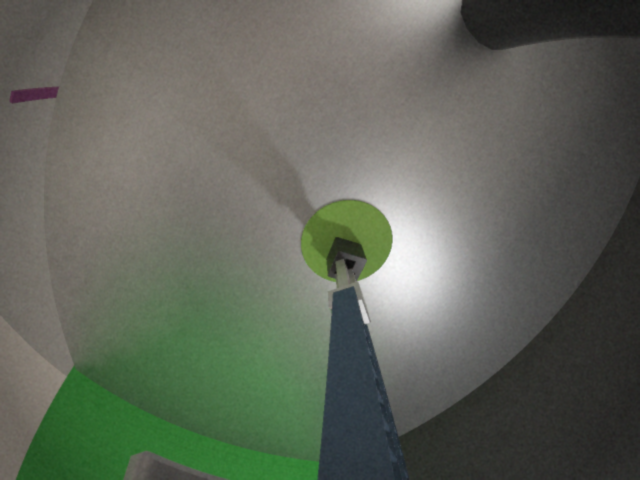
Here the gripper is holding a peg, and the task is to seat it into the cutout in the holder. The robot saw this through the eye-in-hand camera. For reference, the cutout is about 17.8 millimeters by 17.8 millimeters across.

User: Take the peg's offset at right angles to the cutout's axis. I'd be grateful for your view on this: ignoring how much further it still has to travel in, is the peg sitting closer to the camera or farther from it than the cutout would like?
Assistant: closer

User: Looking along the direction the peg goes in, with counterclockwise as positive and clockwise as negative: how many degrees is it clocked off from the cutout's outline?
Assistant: 39°

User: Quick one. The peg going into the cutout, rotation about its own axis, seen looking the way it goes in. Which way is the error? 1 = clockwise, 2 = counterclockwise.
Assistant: 2

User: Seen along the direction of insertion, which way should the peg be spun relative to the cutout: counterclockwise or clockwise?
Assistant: It should be spun clockwise.

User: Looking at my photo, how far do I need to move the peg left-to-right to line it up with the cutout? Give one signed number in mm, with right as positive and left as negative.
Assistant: +4 mm

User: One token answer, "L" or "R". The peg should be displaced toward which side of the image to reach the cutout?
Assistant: R

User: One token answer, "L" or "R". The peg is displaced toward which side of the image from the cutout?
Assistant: L

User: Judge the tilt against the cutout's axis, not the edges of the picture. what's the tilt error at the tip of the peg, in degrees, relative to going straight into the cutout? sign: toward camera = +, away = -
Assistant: -5°
